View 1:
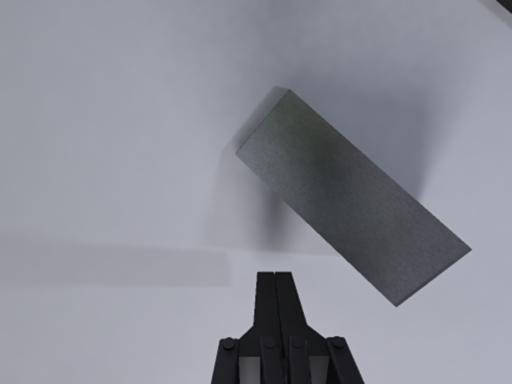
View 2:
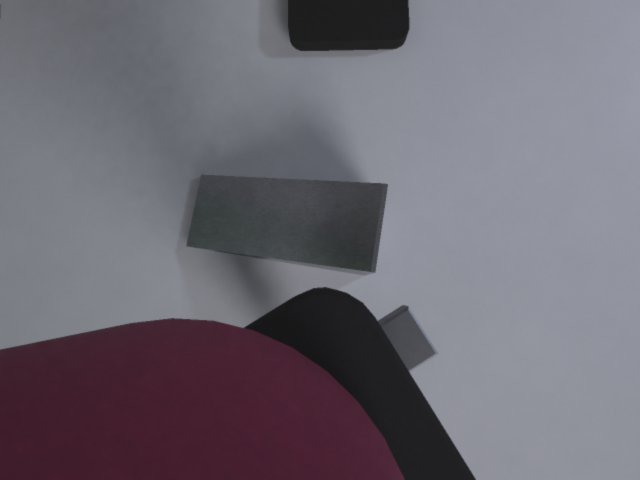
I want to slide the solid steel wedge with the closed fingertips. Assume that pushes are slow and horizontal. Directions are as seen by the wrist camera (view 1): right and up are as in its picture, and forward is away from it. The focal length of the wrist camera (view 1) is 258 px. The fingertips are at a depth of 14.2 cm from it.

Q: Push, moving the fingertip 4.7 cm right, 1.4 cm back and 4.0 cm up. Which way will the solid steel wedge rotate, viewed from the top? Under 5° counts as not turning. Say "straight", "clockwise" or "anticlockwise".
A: anticlockwise
